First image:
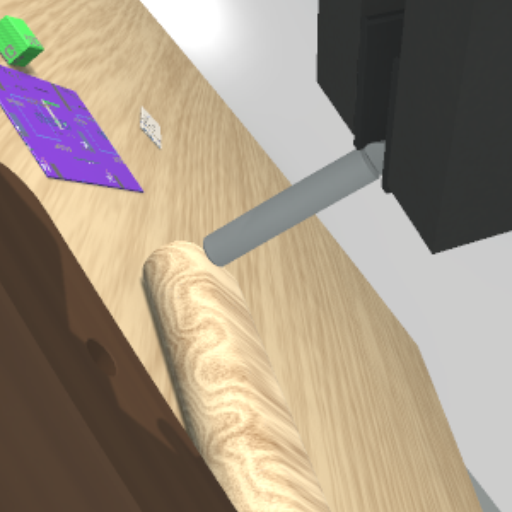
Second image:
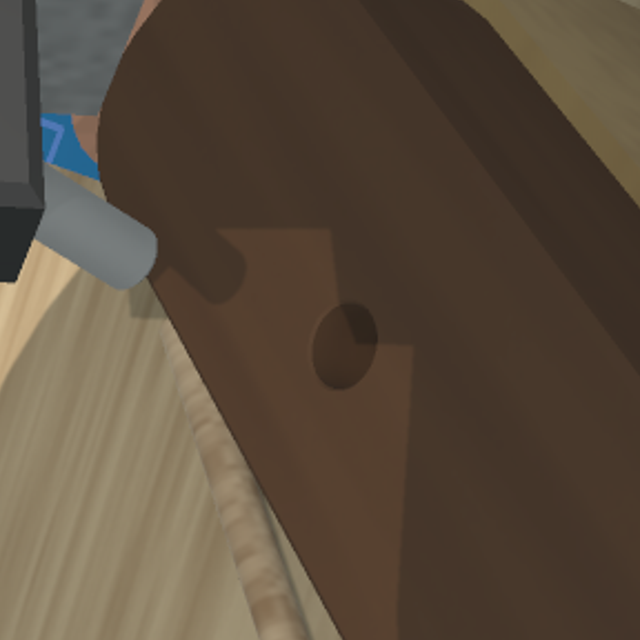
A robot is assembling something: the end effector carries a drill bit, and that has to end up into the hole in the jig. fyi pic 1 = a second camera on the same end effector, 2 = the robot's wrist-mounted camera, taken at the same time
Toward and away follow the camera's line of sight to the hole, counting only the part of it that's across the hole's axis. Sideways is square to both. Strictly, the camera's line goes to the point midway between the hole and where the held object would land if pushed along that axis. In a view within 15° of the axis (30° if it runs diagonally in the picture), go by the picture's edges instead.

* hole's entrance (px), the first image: (102, 357)
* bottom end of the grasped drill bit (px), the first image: (211, 253)
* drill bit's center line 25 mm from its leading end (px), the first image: (375, 159)
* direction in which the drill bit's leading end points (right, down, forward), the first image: [-0.82, 0.40, 0.40]
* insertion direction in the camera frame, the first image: [-0.80, 0.54, 0.27]
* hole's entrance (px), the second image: (341, 345)
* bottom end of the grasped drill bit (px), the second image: (136, 261)
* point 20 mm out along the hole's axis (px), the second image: (126, 272)
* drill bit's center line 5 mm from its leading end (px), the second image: (82, 227)
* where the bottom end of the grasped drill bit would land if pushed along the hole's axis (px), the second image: (372, 341)
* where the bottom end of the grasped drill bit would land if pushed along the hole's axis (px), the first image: (89, 346)
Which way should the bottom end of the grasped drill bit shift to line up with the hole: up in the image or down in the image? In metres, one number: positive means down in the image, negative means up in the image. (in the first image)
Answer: +0.002
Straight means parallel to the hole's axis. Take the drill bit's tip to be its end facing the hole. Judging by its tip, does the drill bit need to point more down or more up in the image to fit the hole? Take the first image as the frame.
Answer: down
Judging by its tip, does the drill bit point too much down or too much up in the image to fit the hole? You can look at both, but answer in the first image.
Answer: up
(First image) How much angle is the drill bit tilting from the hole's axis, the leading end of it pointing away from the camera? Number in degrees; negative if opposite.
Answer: +9.8
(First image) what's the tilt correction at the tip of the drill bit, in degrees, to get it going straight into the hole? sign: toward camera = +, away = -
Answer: +9.8°
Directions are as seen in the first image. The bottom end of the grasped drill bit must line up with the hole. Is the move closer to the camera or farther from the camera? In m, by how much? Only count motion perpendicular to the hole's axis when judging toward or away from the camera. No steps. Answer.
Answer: farther, 0.002 m
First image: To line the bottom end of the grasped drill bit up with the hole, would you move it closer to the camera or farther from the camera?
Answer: farther
